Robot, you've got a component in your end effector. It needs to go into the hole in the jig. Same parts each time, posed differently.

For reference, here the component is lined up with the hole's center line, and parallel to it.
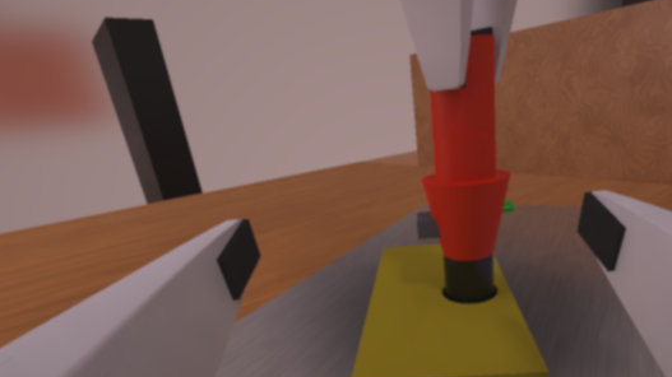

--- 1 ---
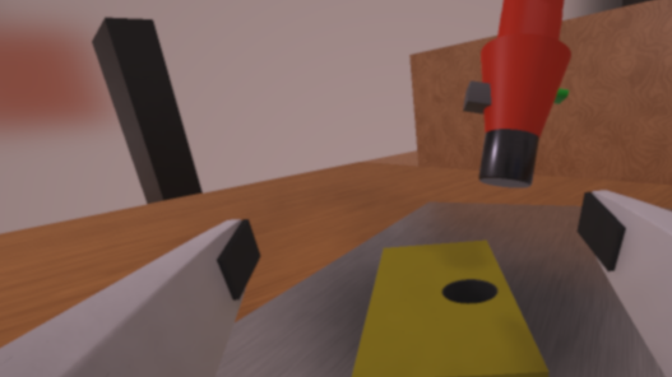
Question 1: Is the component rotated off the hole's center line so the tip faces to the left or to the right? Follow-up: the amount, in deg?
left, 10°

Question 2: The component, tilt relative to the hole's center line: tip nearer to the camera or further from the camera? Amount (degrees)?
nearer, 21°
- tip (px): (504, 183)
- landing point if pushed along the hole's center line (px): (504, 285)
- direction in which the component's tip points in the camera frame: [-0.14, 0.99, 0.06]
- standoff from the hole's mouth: 45.9 mm

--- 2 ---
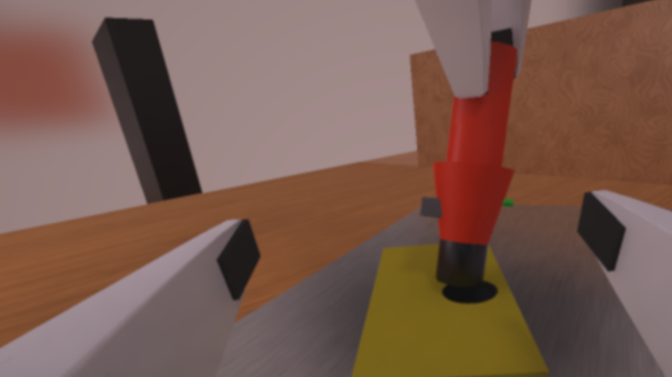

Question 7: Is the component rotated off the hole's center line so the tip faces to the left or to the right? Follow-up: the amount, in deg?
left, 10°

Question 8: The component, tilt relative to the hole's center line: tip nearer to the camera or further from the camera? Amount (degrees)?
nearer, 15°
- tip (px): (458, 282)
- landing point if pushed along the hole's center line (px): (458, 288)
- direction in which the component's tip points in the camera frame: [-0.11, 0.98, 0.15]
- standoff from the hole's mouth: 3.2 mm

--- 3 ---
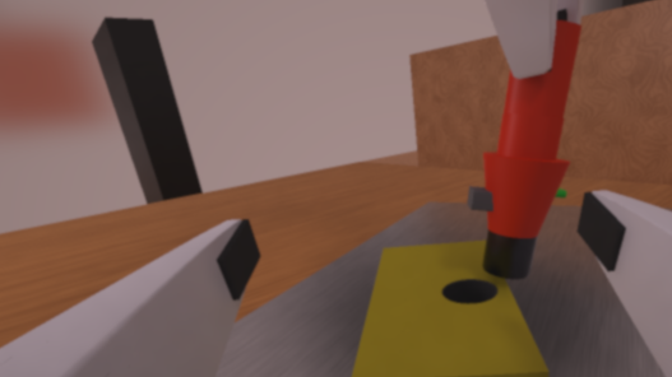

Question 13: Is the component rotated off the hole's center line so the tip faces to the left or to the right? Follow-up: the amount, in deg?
left, 9°

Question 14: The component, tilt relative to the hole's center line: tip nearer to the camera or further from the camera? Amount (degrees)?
nearer, 4°
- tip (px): (505, 270)
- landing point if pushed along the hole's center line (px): (505, 280)
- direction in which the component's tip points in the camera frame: [-0.08, 0.94, 0.33]
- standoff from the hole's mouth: 4.9 mm

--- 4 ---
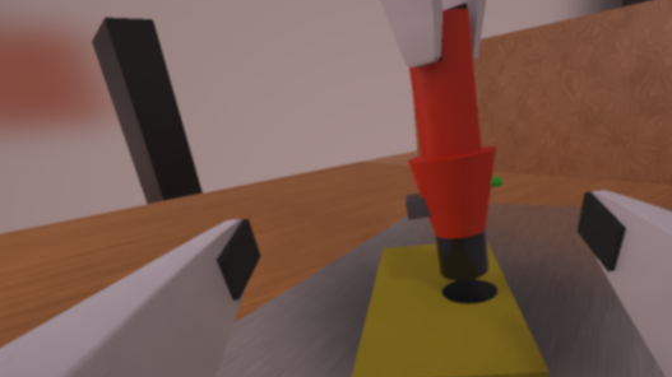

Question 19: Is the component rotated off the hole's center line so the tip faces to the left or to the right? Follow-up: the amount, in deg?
right, 4°

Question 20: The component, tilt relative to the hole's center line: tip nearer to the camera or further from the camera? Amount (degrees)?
nearer, 2°
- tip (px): (464, 271)
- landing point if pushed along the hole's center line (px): (465, 289)
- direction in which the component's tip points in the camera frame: [0.15, 0.93, 0.33]
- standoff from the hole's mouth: 9.0 mm

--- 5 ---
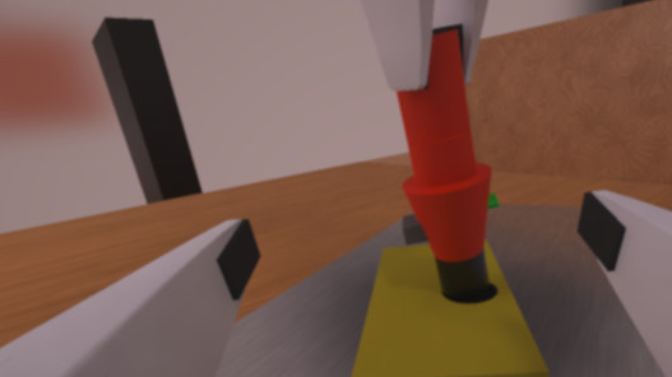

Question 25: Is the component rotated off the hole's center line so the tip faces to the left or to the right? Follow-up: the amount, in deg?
right, 6°

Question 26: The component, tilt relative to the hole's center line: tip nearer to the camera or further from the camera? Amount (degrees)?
further, 8°
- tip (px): (465, 285)
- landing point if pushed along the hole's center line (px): (465, 289)
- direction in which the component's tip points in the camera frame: [0.21, 0.86, 0.47]
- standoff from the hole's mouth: 2.1 mm

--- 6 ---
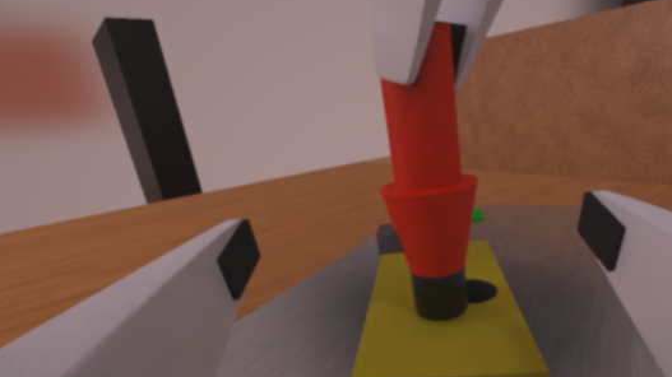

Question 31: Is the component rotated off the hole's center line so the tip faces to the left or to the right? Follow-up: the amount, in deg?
right, 2°

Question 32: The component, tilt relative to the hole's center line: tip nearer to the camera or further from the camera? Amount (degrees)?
further, 1°
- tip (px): (441, 307)
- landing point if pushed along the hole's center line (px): (441, 312)
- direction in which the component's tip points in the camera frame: [0.13, 0.92, 0.38]
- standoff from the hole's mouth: 2.1 mm

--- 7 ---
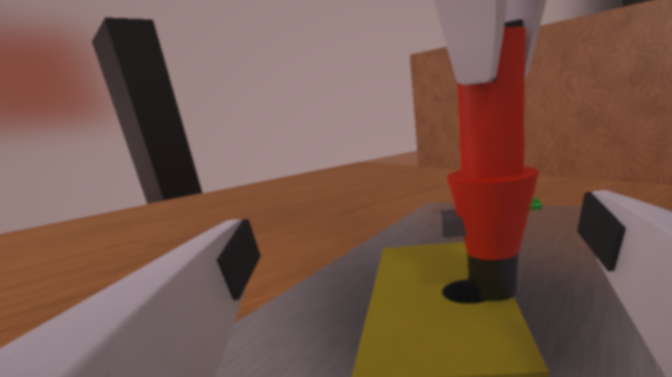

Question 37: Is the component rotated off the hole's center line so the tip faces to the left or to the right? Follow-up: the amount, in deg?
0°

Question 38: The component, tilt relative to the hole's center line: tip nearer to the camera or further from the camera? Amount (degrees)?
0°
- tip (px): (493, 290)
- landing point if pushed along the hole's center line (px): (493, 292)
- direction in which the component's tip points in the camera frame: [0.09, 0.92, 0.37]
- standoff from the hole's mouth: 1.0 mm
